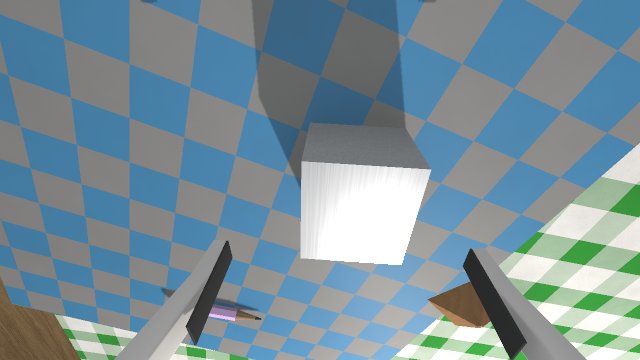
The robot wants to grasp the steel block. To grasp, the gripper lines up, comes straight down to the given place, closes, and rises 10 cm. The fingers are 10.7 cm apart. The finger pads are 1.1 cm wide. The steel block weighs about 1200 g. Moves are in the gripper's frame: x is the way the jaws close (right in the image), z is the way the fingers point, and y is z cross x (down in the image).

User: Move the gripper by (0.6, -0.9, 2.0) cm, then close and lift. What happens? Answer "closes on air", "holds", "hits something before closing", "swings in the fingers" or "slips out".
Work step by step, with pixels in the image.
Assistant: Open fingertips: (251, 207) and (465, 213)
Their height above the table: 4.2 cm
Way in: clear.
The fingers overlap it by 0.5 cm from their tips.
Width at the pads: 5.5 cm
Once gripped, the pads press on it head-on.
Weight: about 1200 g
Center of mass: (354, 191), 0.1 cm horizontally from the middle of where it's gripped
The pads can hold that.
Answer: holds
